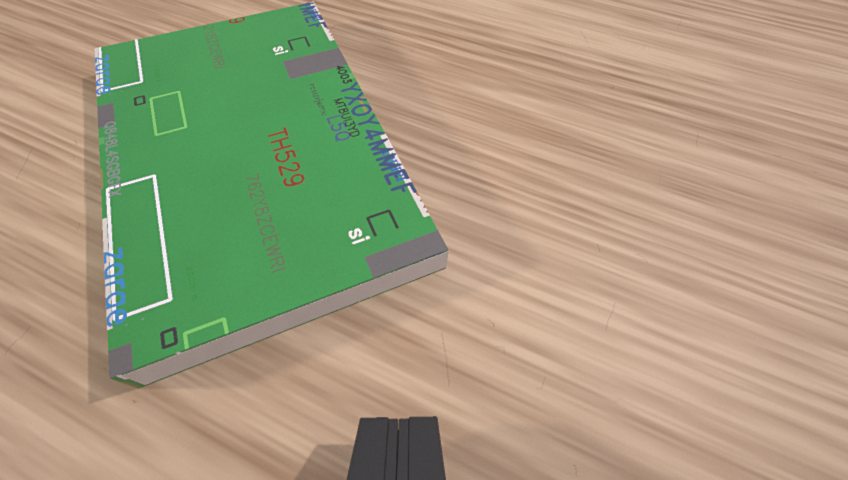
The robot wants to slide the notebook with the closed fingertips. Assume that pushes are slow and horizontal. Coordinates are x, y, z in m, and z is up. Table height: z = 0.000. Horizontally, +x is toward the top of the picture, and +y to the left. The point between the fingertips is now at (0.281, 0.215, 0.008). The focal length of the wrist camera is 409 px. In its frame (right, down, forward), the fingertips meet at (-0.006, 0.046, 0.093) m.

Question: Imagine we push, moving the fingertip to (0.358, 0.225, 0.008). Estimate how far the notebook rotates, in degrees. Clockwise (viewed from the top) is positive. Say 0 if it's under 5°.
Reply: -16
